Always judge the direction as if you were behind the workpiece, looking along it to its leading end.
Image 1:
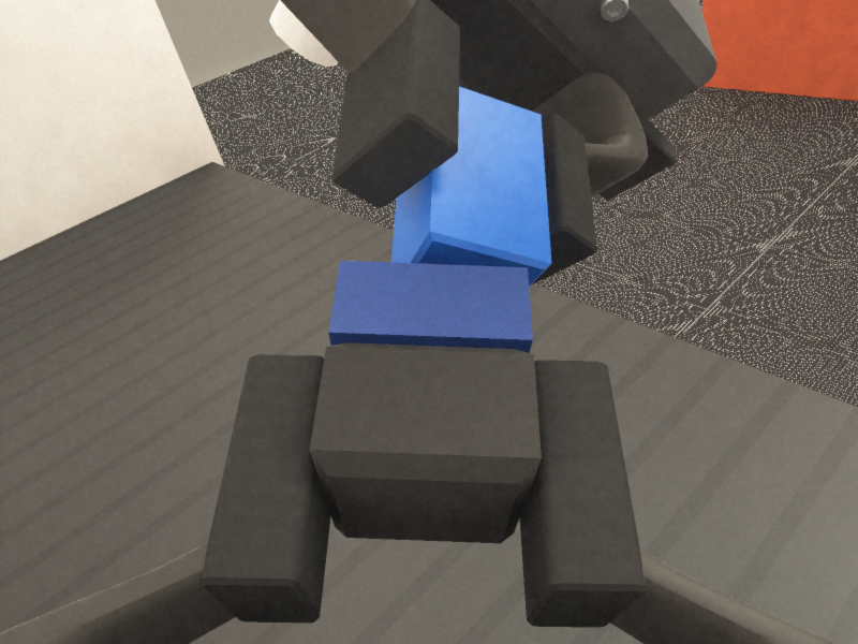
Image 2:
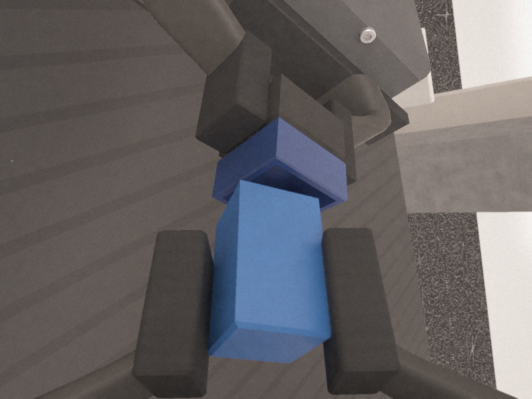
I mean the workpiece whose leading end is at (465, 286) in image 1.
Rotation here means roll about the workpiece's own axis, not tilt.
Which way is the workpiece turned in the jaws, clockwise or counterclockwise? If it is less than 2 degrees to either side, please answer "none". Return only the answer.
Clockwise

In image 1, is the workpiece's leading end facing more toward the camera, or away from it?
Toward
